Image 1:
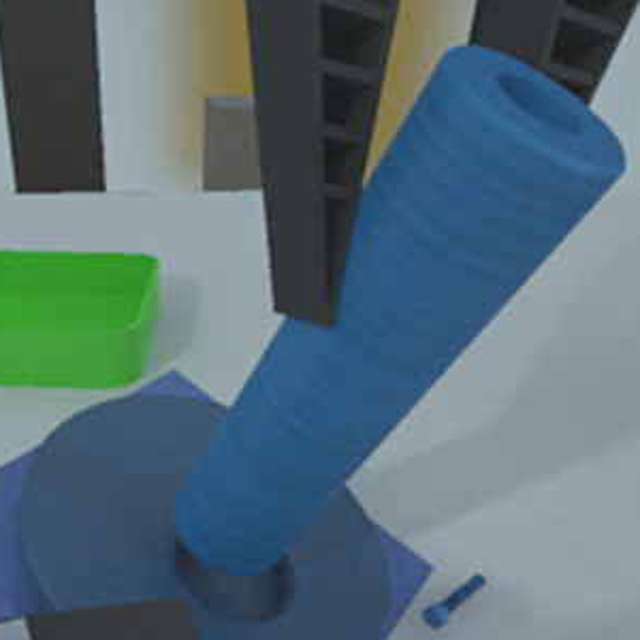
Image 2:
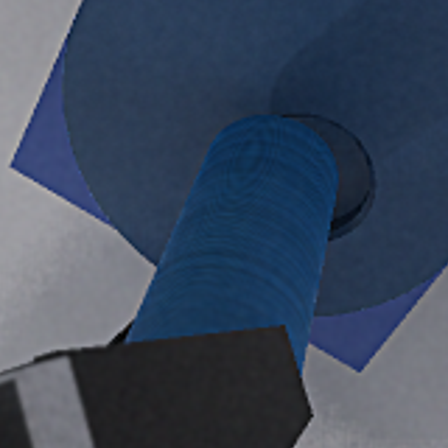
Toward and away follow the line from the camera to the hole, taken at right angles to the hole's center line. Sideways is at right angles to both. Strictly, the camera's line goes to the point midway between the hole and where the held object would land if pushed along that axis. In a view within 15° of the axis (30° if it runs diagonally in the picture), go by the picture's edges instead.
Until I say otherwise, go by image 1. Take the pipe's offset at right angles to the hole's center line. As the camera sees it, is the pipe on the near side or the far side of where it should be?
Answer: the far side
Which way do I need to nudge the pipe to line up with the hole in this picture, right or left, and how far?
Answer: Right, 8.7 mm
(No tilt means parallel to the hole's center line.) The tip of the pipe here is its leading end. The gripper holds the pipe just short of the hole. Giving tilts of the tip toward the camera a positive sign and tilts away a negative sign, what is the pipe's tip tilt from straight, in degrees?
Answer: -5°
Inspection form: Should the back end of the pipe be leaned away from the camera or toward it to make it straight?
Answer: The back end should be leaned 5° away from the camera.
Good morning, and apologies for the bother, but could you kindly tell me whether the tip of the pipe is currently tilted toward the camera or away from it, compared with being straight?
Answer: Away
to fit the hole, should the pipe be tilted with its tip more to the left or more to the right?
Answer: right
